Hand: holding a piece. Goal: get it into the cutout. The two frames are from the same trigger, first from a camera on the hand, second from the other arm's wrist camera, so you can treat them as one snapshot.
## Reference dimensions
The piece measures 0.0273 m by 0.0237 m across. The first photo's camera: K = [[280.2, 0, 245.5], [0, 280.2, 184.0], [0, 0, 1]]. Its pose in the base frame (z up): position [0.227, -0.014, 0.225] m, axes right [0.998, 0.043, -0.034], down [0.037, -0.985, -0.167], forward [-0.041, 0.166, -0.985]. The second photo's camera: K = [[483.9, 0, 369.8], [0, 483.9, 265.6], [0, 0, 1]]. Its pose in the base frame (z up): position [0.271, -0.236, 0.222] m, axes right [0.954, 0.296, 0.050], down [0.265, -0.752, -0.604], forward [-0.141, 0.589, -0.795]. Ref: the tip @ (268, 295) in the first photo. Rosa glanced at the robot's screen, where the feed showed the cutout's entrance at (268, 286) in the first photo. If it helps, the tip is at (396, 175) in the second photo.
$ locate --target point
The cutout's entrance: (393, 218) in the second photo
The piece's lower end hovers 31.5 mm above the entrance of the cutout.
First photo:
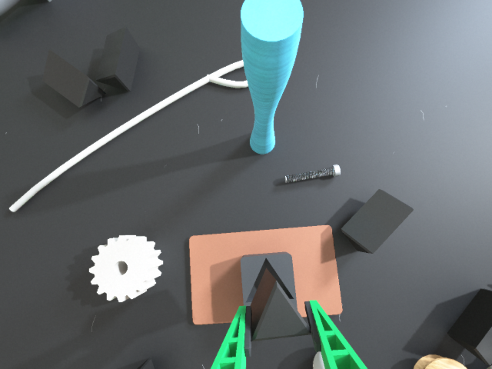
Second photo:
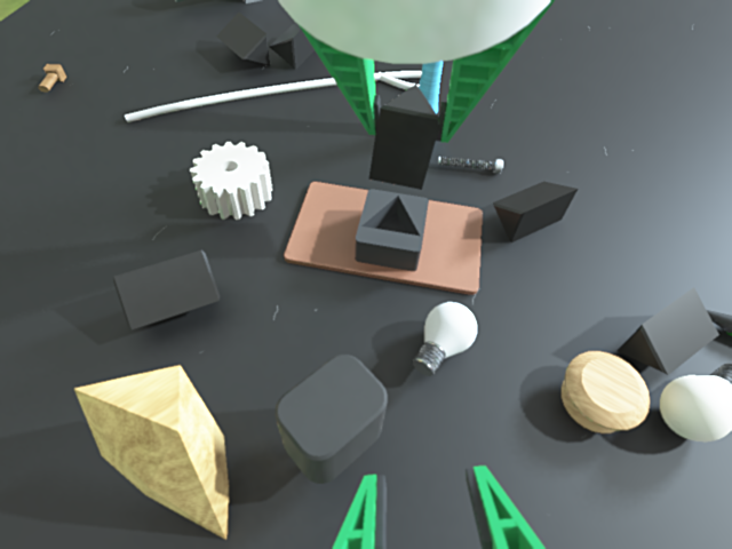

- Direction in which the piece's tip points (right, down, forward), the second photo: [-0.11, 0.59, 0.80]
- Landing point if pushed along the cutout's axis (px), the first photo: (266, 285)
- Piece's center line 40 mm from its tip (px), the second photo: (411, 109)
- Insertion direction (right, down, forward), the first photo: [0.03, 0.17, 0.99]
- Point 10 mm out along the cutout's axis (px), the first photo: (269, 288)
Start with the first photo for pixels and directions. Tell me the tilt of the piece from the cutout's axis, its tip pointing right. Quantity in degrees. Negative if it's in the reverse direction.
-3.8
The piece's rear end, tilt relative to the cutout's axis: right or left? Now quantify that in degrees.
Right, 3.8 degrees
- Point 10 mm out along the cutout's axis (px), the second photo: (395, 206)
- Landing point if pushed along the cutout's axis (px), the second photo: (391, 217)
